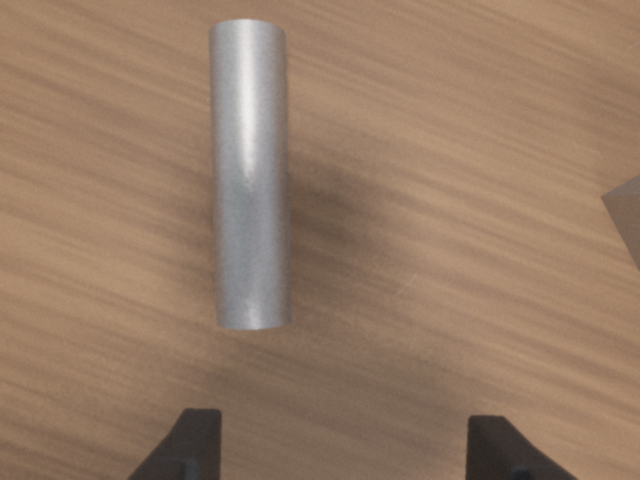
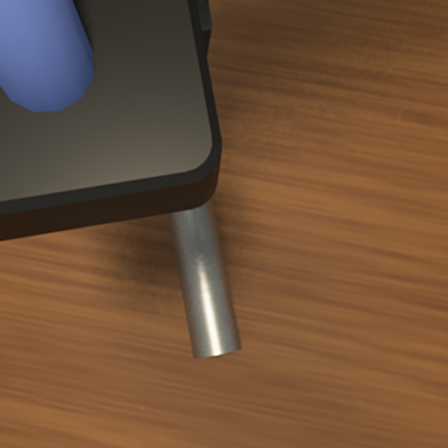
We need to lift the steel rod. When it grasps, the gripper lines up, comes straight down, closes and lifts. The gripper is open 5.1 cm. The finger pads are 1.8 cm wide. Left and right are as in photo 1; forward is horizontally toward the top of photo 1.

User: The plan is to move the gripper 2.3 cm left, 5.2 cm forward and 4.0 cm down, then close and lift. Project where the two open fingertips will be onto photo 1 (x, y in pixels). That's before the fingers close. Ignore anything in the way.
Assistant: [160, 209] and [342, 215]

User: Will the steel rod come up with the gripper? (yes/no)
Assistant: yes
